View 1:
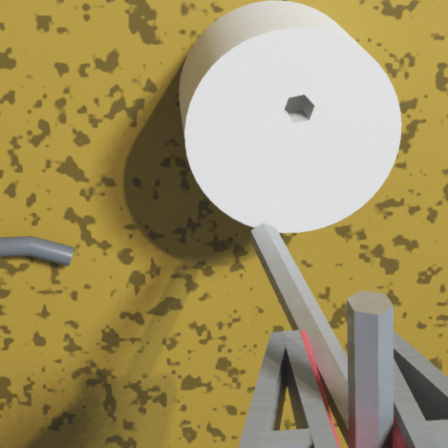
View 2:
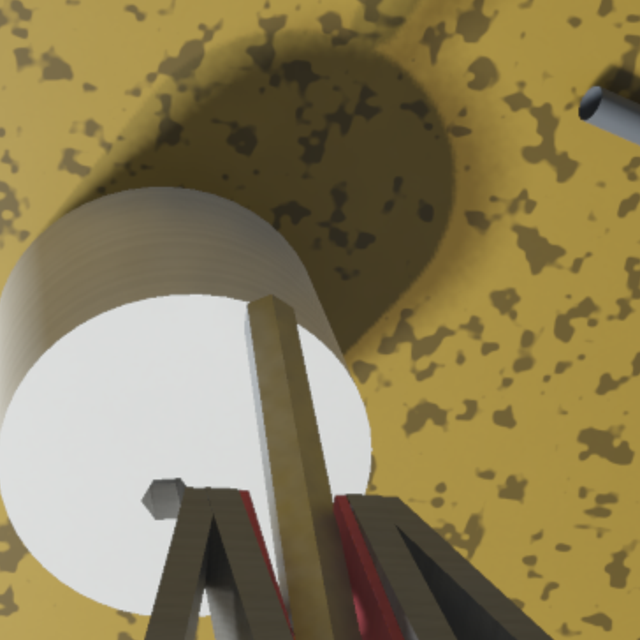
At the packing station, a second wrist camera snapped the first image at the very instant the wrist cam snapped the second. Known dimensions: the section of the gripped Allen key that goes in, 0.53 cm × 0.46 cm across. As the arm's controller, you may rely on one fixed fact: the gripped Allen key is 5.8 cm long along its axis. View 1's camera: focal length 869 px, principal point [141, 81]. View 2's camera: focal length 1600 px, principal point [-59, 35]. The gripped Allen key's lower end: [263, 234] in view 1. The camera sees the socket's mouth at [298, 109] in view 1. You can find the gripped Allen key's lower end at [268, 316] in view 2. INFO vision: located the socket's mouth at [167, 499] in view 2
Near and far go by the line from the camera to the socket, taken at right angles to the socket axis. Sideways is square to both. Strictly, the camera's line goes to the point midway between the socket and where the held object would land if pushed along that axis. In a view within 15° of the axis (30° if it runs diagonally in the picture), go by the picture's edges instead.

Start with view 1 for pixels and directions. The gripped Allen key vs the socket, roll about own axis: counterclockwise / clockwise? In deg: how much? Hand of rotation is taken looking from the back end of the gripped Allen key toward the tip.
Counterclockwise, 22°

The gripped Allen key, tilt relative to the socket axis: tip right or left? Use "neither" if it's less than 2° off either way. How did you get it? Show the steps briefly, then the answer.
Tip at [263, 234]
50 mm back along its center line: [355, 413]
If it were straight, that would be at [316, 409]
The difference has a component of 34.0 px right
At about 7.94 px/mm, that's 34.0 / 7.94 = 4.3 mm
Its back end leans asin(4.3 / 50) = 5° that way, so its tip points left
=> Left

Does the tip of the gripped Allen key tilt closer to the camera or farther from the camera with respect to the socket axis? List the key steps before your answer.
If it were straight, the gripped Allen key would be seen about 27° from end-on
It's seen about 30° from end-on
Its back end leans 30 - 27 = 3° farther from the camera, so its tip points closer to the camera
=> Closer

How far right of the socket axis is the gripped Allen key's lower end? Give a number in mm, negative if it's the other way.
-14.4

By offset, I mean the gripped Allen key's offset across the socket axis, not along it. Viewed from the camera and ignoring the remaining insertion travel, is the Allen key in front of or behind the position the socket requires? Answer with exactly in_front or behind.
behind

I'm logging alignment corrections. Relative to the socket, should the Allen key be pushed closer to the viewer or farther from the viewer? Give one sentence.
It should be pushed closer to the viewer.
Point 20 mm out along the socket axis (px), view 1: [321, 148]
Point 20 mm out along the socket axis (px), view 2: [192, 627]
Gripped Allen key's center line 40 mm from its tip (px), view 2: [310, 560]
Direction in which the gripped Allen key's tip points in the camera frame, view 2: [0.12, -0.29, 0.95]
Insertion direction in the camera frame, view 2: [0.02, -0.32, 0.95]
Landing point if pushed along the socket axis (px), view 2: [265, 307]
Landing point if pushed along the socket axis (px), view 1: [261, 230]

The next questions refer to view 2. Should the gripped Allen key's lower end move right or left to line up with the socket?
Left

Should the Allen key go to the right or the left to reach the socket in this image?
The left
